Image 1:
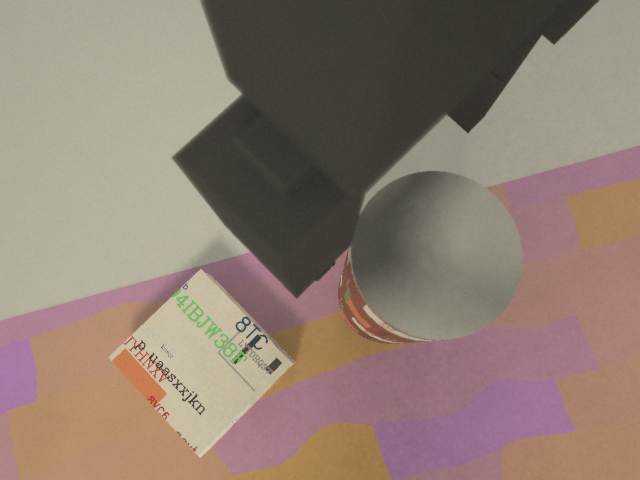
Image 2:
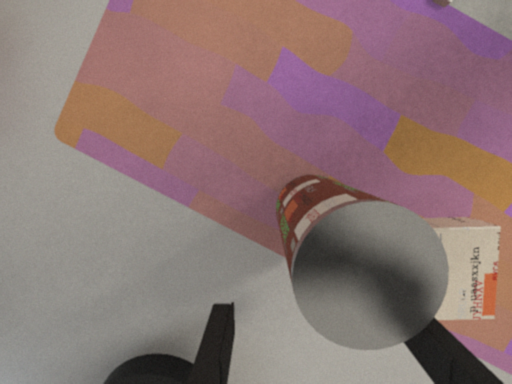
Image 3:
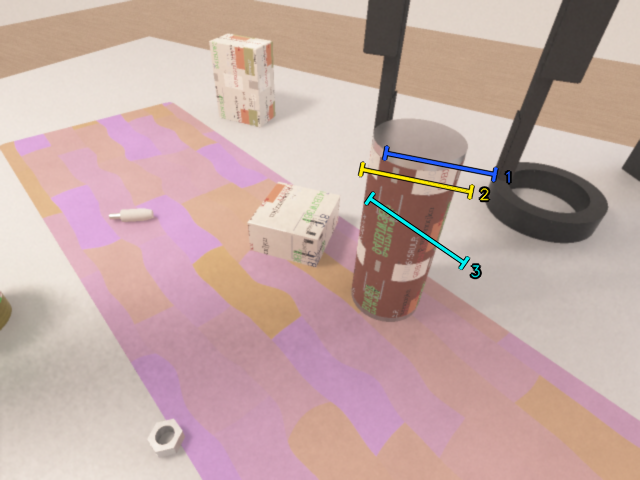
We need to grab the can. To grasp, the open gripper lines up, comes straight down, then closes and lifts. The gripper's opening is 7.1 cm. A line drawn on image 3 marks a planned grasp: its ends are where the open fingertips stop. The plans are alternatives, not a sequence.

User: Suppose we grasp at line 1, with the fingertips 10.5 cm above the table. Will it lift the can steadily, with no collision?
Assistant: No

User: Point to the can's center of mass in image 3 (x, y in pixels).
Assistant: (399, 229)

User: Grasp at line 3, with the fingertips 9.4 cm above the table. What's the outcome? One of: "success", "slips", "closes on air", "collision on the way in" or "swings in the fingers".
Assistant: collision on the way in
